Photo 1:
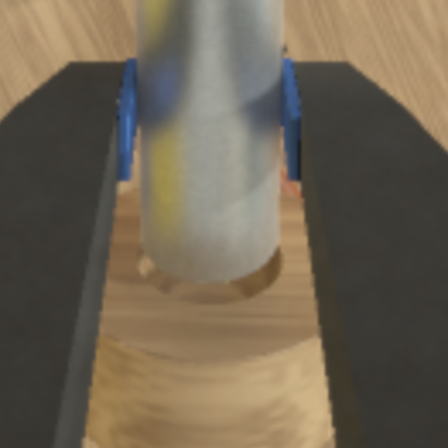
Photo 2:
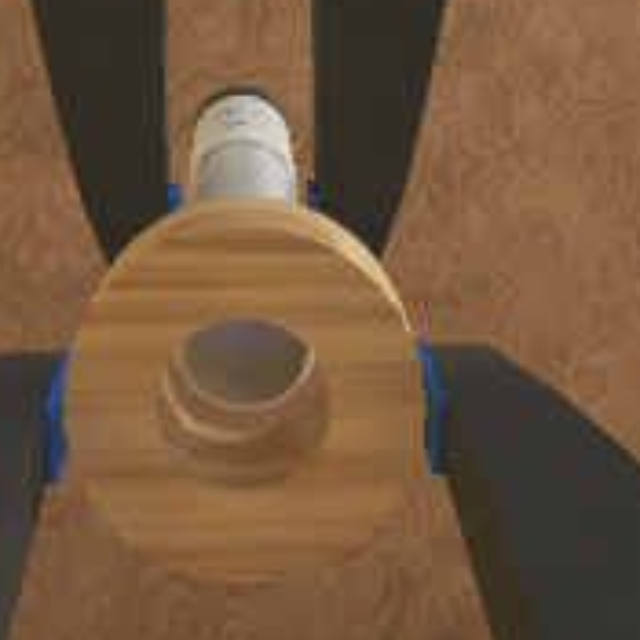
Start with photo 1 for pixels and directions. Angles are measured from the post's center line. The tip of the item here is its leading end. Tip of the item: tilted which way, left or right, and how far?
2° to the right
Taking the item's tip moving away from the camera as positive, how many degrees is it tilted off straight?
6°
